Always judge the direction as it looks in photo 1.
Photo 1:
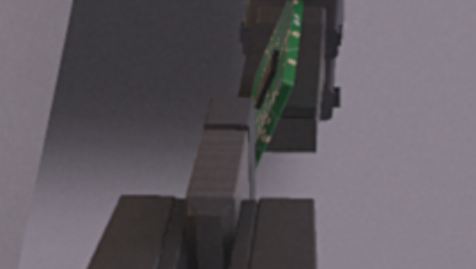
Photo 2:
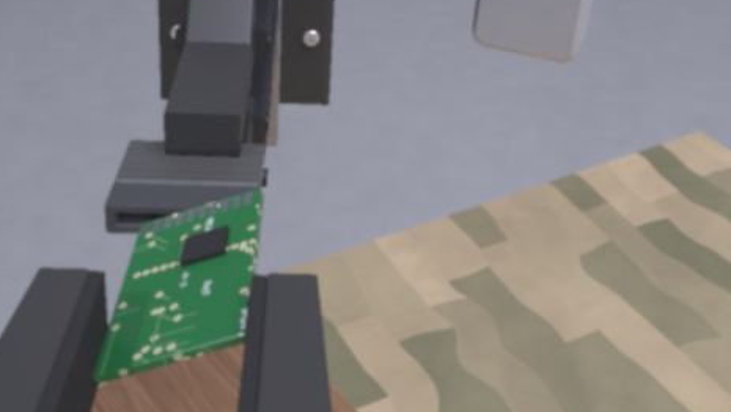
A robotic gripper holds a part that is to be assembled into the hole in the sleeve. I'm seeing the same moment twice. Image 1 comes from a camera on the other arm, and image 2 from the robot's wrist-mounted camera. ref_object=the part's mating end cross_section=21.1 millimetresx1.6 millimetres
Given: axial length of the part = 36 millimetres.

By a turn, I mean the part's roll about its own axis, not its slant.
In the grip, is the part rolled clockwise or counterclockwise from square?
Clockwise
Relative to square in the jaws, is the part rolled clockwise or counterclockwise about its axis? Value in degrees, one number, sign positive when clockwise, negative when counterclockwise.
21
